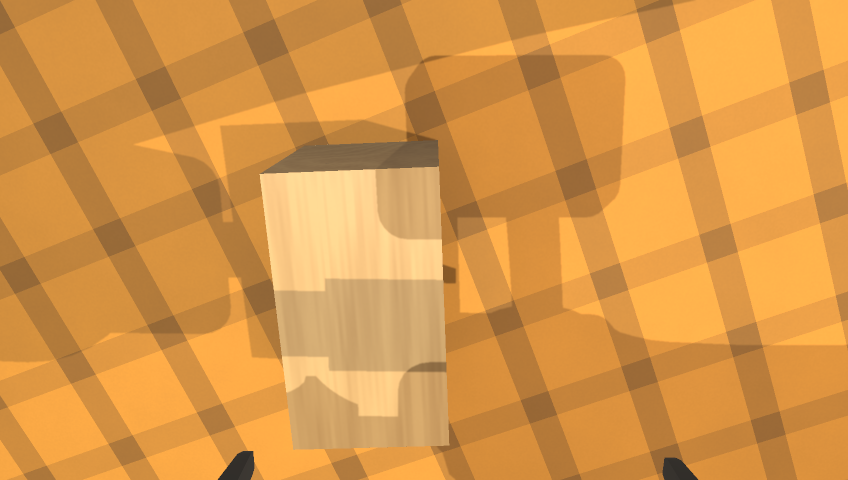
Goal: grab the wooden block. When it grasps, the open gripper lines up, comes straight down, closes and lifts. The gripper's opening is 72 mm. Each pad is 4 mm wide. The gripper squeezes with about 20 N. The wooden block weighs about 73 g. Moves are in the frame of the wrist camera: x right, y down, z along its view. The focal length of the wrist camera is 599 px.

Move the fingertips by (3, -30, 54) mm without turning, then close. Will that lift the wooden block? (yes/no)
no
